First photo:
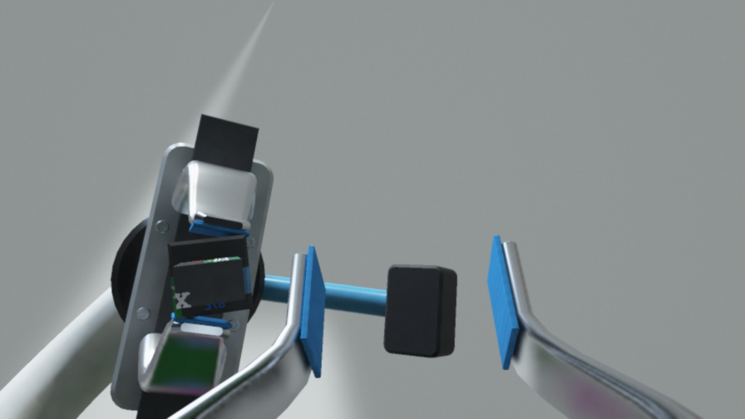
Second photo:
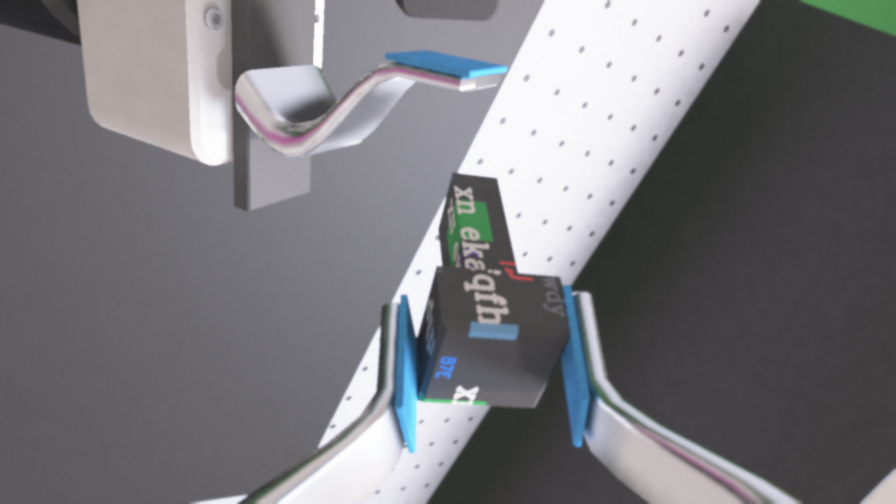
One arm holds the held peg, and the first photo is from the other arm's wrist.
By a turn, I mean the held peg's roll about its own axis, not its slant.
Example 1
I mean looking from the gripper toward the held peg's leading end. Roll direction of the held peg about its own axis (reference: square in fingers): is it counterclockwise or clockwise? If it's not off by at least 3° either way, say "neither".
Clockwise
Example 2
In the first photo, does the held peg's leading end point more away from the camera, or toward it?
Toward
